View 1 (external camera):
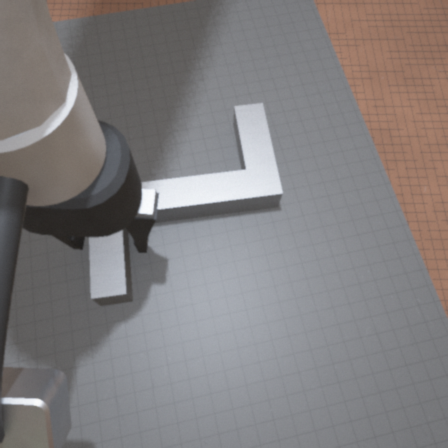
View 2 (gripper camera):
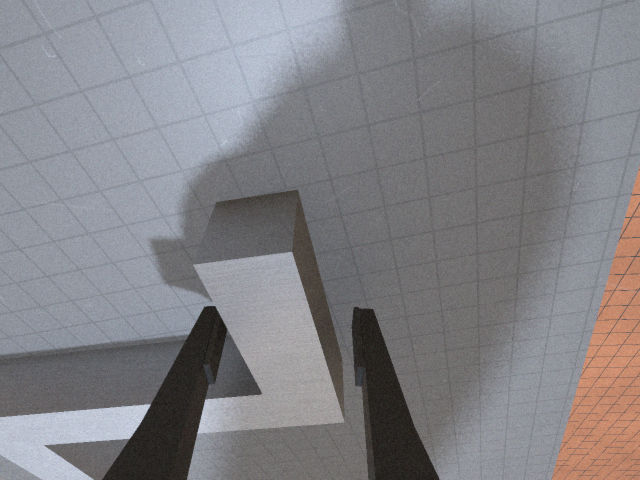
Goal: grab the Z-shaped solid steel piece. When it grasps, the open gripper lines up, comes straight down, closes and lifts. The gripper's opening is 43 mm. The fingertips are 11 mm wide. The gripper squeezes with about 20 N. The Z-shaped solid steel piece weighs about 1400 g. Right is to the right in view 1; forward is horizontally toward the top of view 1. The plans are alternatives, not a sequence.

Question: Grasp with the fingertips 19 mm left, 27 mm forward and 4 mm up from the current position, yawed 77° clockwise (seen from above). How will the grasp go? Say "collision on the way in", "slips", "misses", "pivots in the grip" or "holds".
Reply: collision on the way in

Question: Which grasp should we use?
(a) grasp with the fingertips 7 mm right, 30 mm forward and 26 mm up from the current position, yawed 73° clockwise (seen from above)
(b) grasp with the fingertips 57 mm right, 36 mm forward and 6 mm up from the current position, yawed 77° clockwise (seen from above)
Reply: (b)

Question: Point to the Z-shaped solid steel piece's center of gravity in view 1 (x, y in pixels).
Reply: (186, 198)

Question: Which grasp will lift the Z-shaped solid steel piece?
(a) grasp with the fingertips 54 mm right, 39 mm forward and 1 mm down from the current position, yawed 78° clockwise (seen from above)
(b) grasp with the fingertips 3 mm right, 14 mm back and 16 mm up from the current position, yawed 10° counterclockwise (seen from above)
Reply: (a)

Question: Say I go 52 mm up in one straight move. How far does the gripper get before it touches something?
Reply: All the way

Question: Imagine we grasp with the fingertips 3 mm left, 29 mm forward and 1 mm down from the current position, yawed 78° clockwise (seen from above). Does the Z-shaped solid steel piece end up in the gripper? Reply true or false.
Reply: false

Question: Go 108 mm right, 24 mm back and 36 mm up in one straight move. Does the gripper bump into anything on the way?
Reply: Yes.

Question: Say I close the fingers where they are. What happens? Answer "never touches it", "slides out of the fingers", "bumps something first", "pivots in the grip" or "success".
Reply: pivots in the grip
